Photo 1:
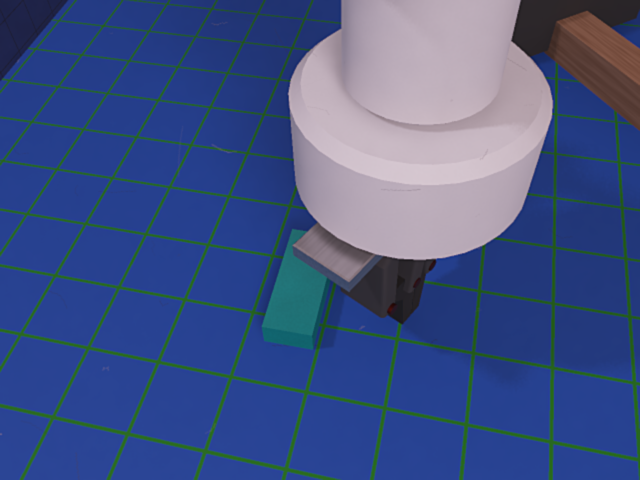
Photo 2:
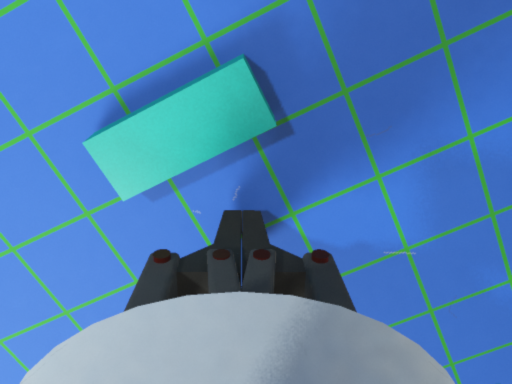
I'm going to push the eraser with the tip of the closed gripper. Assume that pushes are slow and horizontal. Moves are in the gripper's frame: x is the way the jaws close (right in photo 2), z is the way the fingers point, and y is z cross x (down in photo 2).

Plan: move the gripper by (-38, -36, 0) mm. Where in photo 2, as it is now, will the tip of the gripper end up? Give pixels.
(112, 126)

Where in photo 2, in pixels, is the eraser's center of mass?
(181, 129)

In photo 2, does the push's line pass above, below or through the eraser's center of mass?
Below it

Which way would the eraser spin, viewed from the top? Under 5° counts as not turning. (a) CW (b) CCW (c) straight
a
